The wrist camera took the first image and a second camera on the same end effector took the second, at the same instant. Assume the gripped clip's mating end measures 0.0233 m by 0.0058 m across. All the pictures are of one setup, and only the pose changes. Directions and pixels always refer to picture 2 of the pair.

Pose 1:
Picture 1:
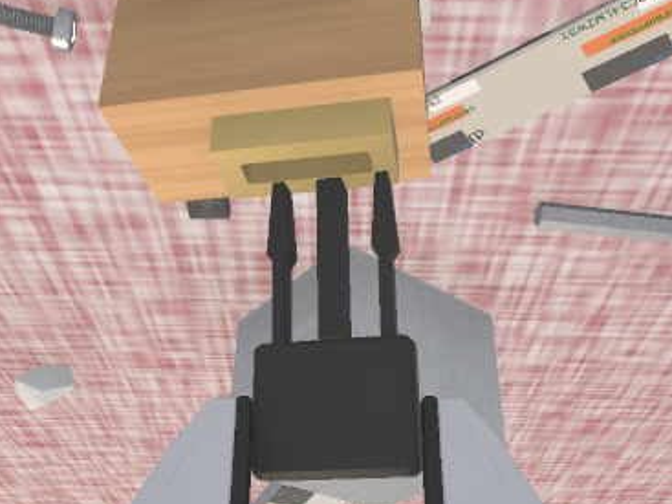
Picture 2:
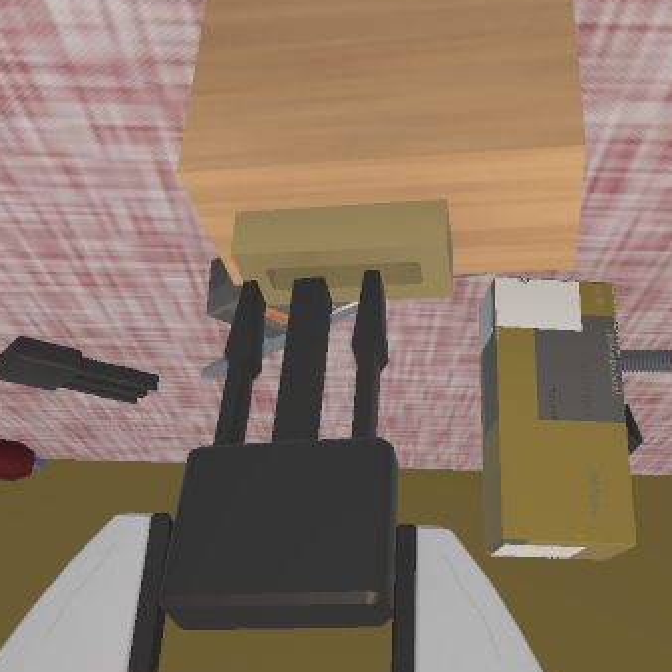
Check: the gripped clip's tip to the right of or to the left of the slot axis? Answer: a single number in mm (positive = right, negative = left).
-4.6
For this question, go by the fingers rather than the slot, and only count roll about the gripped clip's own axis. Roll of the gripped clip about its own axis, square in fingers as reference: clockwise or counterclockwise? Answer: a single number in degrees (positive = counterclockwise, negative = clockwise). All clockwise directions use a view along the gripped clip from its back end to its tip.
12
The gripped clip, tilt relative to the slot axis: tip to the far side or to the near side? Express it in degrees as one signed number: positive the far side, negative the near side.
10
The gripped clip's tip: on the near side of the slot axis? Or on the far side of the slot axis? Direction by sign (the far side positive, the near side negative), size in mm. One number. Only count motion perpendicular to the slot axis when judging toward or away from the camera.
-0.5
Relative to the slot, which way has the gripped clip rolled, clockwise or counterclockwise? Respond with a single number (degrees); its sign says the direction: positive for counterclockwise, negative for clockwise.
2
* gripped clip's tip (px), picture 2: [313, 288]

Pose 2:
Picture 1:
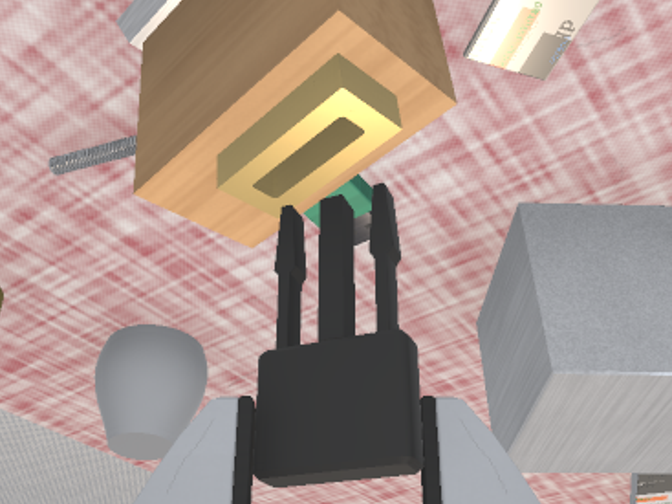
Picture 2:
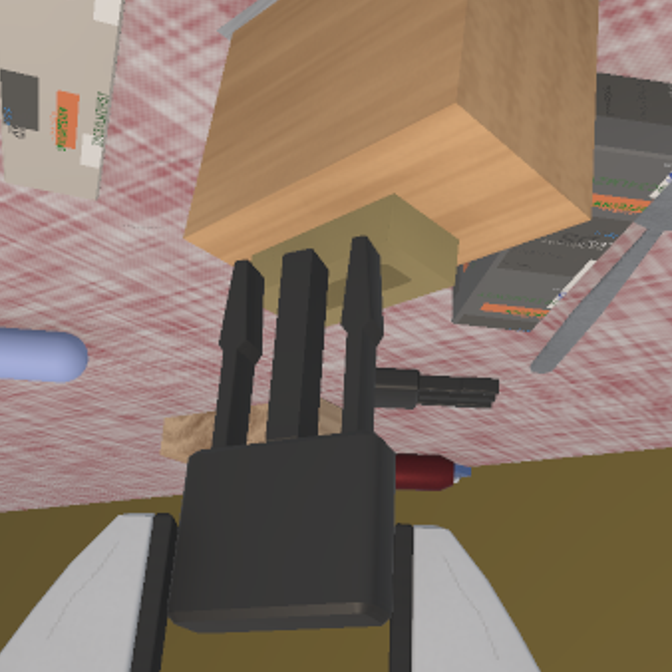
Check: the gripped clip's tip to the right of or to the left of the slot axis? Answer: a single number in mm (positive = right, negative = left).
-6.4
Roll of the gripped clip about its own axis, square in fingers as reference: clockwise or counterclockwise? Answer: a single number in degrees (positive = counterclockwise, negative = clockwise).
23
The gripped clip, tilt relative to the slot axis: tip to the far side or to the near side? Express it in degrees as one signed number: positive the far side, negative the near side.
4
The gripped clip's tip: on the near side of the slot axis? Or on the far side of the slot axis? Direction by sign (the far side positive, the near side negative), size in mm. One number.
-10.6
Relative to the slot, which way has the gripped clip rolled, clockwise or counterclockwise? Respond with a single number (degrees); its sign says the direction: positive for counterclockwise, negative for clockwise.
-22
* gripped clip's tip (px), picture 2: [306, 259]
